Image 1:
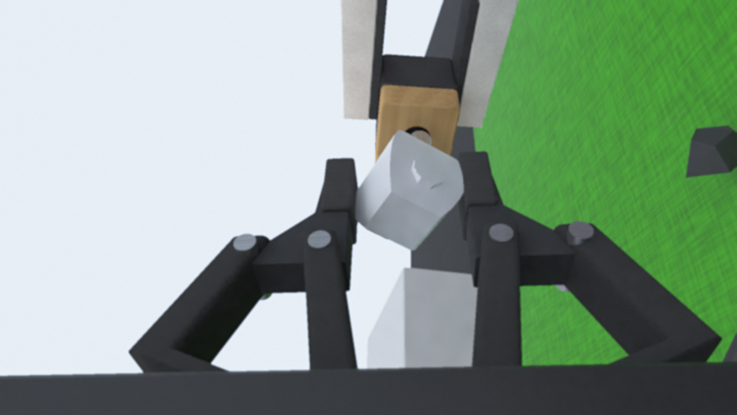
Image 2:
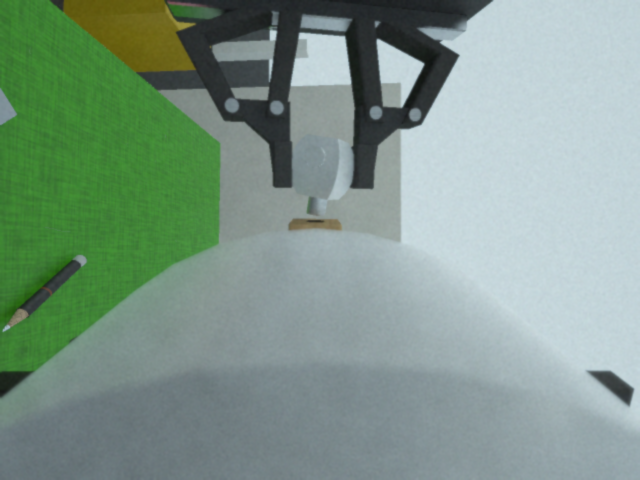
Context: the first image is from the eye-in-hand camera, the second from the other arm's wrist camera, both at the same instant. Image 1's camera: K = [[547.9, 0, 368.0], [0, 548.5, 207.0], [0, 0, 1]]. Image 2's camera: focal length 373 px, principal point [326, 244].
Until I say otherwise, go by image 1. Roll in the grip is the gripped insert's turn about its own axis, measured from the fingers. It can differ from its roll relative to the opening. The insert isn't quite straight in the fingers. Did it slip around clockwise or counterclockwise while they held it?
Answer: It slipped around clockwise, 31.2 degrees.
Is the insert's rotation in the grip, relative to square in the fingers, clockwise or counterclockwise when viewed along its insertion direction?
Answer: Clockwise
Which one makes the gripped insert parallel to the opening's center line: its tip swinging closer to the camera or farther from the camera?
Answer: closer
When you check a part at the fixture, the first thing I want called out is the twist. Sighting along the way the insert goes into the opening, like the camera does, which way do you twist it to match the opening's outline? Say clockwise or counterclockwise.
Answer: counterclockwise
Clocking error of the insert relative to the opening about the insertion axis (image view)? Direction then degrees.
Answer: CW 22.7 deg
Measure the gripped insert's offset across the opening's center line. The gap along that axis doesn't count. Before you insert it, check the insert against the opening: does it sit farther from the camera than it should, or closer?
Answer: Closer
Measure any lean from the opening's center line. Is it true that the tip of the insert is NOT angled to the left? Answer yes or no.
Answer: yes
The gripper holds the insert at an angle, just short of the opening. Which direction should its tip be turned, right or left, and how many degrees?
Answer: Left, 8.2 degrees
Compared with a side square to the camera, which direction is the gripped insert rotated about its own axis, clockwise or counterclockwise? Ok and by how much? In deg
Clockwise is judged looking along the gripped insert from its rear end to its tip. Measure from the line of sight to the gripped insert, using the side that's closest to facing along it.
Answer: 21.3° clockwise
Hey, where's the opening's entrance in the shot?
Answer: [415, 143]
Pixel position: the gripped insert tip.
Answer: [416, 145]
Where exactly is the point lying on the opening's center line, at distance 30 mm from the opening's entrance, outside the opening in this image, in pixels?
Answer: [420, 230]
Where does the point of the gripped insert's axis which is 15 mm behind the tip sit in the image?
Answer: [409, 182]
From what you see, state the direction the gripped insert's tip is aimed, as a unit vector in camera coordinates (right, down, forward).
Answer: [0.17, -0.66, 0.73]
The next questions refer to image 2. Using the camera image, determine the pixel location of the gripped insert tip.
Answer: [315, 214]
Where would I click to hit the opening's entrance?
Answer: [315, 221]
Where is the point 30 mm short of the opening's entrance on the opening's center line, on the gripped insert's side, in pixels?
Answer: [316, 142]
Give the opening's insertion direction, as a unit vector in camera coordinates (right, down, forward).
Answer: [-0.02, 0.99, 0.15]
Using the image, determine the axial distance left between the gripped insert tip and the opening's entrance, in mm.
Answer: 3
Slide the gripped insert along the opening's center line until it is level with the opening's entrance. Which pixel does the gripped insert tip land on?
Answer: [315, 221]
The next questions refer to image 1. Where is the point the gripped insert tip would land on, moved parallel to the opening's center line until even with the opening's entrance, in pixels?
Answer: [415, 137]
